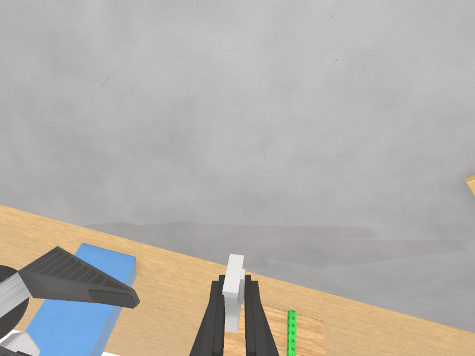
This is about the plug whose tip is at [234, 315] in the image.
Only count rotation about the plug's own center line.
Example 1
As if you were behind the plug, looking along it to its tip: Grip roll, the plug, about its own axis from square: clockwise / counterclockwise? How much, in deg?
8° clockwise
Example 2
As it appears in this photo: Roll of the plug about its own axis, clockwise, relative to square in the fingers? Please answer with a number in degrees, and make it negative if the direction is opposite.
+8
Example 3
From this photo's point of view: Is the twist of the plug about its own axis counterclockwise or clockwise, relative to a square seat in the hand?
Clockwise
